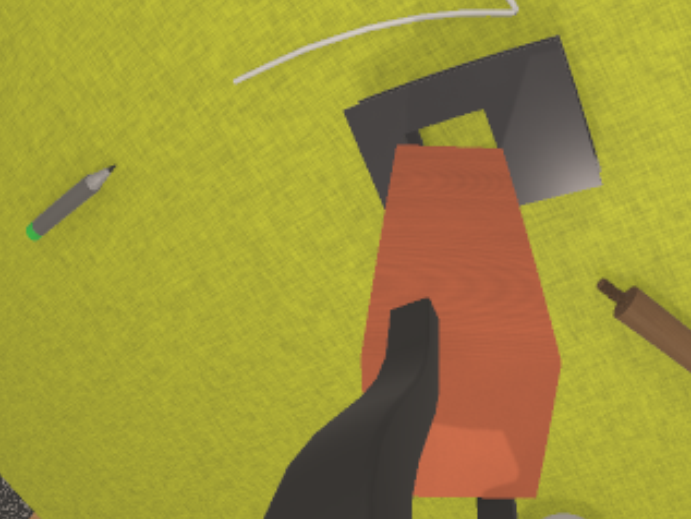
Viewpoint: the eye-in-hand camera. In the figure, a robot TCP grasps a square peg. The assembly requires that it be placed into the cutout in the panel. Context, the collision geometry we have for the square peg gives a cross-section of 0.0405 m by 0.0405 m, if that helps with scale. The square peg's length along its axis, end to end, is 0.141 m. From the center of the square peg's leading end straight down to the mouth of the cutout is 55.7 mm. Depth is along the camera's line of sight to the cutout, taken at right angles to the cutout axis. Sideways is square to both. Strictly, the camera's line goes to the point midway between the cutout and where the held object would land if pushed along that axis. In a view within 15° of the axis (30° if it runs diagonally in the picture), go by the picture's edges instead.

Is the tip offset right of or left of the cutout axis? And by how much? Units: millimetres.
4.1 mm right

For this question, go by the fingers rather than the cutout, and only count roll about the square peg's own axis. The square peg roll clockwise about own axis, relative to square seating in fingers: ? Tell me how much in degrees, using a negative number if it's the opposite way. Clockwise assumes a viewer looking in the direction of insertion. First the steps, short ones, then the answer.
Across its tip, its midline runs from (396,193) to (498,196)
Square in the fingers, that would run from (400,211) to (496,178)
So it's rolled about 23° clockwise
=> 23

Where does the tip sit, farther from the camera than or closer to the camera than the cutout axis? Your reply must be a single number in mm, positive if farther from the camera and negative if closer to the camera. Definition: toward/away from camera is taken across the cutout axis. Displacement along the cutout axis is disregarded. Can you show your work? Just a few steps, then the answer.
Tip at (447,194), cutout at (457,161)
Gap along the axis ≈ 55.7 mm
Pushed straight in, it lands at (469,158)
Its miss has a component of 9.4 px closer to the camera
Scale that way ≈ 1.98 px/mm
Offset = 9.4 / 1.98 = 4.7 mm
=> -4.7

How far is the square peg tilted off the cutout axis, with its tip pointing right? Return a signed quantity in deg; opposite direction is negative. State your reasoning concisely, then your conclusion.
Tip at (447,194)
50 mm back along its center line: (449,249)
If it were straight, that would be at (419,242)
The difference has a component of 29.9 px right
At about 3.02 px/mm, that's 29.9 / 3.02 = 9.9 mm
Its rear end leans asin(9.9 / 50) = 11° that way, so its tip points left
=> -11

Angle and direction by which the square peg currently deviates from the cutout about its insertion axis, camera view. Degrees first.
23° clockwise

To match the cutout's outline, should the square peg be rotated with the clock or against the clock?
against
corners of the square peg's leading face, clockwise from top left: (396,145), (502,148), (494,241), (396,238)
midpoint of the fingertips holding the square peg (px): (458,403)
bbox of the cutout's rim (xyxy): [402, 109, 511, 211]
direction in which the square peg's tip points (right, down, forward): [-0.01, -0.63, 0.77]
